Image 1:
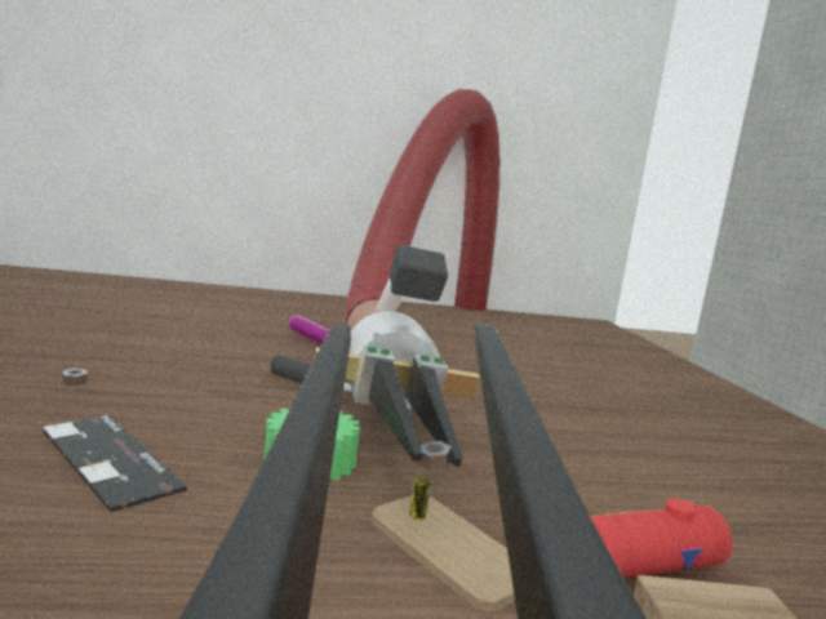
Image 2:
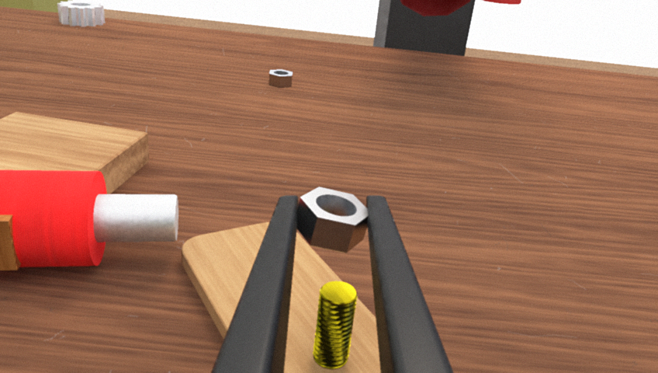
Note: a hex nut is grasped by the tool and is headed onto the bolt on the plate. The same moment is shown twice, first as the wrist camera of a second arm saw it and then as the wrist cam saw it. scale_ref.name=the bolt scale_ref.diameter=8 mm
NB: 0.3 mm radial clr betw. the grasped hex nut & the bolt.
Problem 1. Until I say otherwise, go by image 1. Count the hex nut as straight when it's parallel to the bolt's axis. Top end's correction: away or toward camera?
away
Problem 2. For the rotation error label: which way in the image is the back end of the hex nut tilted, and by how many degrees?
Left, 8°
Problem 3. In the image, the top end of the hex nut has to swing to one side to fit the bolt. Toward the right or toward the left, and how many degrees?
Toward the right, 8°
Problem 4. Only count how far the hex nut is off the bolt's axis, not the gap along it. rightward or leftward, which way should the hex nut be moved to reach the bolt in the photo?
leftward
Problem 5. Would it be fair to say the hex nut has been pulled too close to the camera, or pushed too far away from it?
pulled
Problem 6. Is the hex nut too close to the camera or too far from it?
Too close
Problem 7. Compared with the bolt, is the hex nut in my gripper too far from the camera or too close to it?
It's too close to the camera.
